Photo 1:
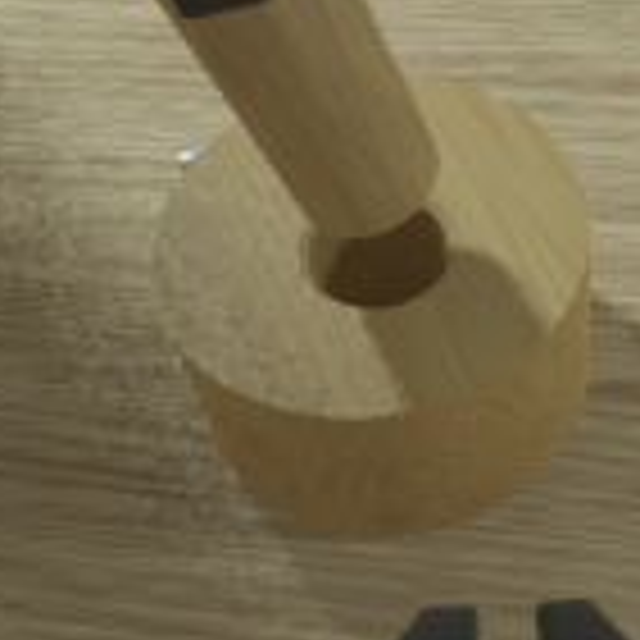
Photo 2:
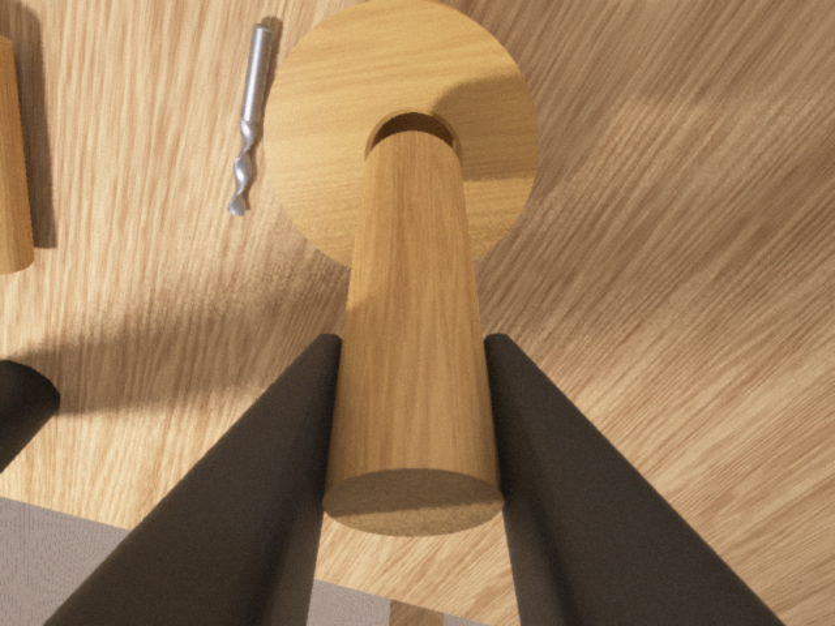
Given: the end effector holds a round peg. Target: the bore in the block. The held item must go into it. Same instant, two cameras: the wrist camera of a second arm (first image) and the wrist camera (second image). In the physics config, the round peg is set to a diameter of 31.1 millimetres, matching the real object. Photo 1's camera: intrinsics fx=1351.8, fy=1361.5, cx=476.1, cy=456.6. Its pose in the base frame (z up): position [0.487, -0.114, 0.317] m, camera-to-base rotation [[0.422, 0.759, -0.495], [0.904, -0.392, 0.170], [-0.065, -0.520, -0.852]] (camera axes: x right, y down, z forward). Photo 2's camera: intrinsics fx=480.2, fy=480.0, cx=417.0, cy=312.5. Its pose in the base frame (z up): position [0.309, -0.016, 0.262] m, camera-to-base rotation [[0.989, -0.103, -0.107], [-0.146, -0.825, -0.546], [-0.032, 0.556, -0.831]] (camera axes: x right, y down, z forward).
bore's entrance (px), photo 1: (376, 246)
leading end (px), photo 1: (367, 174)
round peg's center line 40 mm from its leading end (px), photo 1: (290, 43)
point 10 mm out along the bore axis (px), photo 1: (370, 216)
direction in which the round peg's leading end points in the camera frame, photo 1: [0.28, 0.41, 0.87]
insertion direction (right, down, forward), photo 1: [0.06, 0.52, 0.85]
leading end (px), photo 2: (412, 177)
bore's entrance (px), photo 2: (413, 159)
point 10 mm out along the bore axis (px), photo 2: (412, 168)
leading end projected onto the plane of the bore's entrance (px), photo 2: (415, 157)
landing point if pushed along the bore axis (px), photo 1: (381, 247)

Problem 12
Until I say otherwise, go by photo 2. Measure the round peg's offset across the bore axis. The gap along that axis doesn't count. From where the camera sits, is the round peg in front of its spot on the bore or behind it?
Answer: in front

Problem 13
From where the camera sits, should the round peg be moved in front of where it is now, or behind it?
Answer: behind

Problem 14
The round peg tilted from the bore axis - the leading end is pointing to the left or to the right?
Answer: left

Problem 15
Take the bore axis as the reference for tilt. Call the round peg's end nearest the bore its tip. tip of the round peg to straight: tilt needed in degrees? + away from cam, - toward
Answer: +13°

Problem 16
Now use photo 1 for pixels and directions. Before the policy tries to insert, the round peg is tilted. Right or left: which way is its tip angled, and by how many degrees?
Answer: Right, 13 degrees

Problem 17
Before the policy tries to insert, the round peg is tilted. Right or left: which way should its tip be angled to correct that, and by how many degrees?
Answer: Left, 13 degrees
